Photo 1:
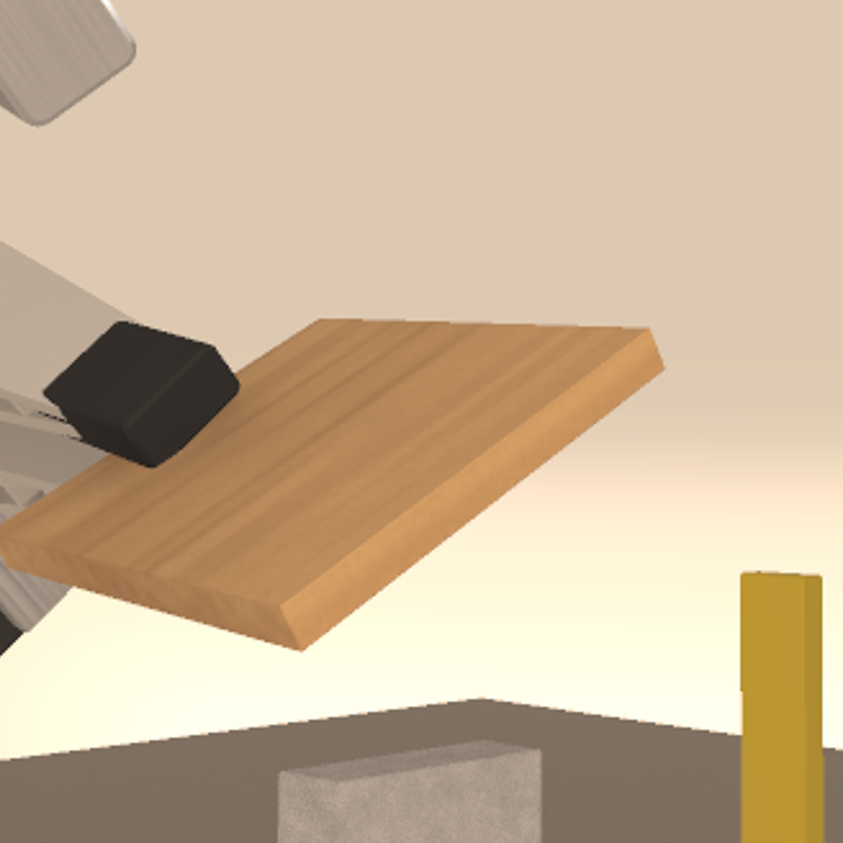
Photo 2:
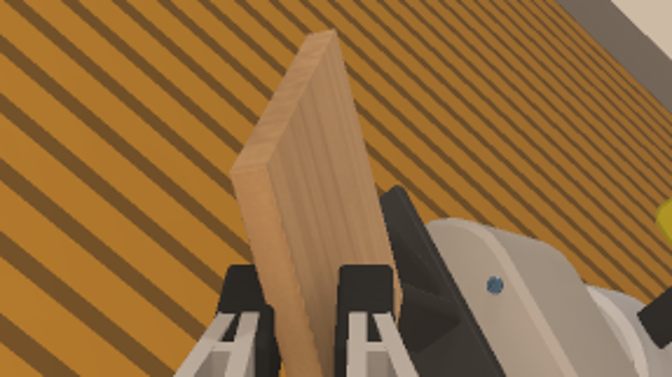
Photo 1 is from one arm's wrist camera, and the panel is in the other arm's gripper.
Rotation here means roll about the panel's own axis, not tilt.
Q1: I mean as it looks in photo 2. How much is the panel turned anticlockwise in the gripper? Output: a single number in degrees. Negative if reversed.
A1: 13.5
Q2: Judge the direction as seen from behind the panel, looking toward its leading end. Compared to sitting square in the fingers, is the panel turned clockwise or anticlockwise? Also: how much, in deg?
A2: Anticlockwise, 13.5°
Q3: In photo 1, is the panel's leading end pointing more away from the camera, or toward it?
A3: Toward
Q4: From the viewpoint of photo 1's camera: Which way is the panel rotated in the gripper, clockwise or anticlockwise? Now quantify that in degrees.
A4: Clockwise, 13.5°
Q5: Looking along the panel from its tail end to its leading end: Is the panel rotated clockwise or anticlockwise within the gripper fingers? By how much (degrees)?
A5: Anticlockwise, 13.5°
